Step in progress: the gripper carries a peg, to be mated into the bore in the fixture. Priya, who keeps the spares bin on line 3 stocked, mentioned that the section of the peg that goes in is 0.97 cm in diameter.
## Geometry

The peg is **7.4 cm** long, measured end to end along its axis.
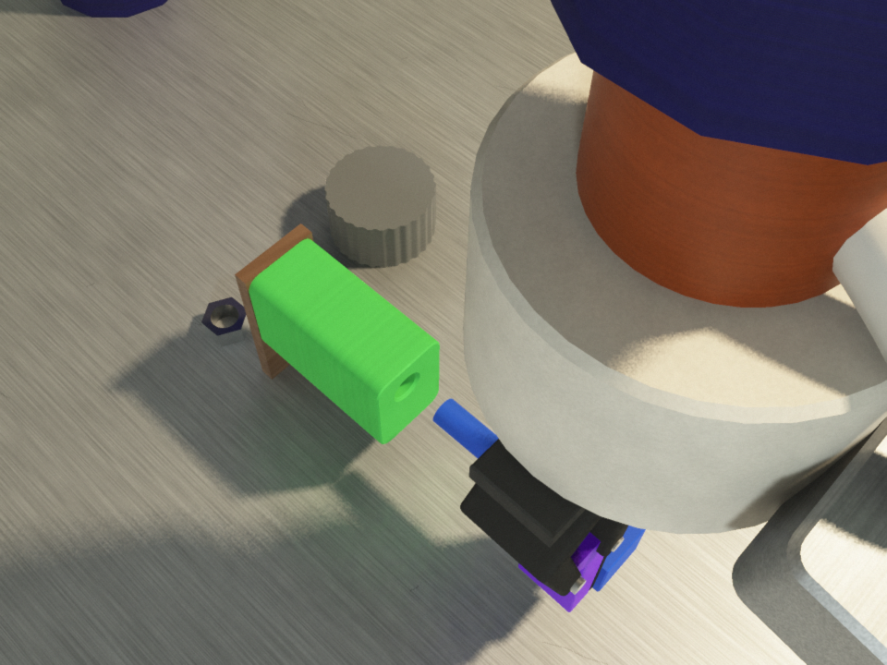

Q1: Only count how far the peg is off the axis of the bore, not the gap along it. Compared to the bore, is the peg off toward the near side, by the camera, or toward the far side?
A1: Toward the far side, 9.5 mm.
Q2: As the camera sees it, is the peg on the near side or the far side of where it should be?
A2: the far side
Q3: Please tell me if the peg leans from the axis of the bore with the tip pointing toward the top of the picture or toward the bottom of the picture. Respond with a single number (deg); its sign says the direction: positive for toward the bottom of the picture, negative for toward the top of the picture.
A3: 0
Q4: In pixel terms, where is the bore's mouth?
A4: (407, 387)
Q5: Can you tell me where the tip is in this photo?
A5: (443, 410)
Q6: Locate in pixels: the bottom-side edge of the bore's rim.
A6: (397, 398)
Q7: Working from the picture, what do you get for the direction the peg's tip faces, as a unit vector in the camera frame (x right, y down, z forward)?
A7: [-0.73, -0.58, 0.36]
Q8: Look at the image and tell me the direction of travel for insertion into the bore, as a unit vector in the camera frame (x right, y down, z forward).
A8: [-0.73, -0.58, 0.36]
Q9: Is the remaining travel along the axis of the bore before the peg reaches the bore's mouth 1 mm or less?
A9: no
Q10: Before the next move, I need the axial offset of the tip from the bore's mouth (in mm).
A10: 11.3
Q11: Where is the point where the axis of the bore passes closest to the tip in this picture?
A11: (432, 408)
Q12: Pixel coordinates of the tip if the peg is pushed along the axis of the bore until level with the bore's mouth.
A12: (418, 389)
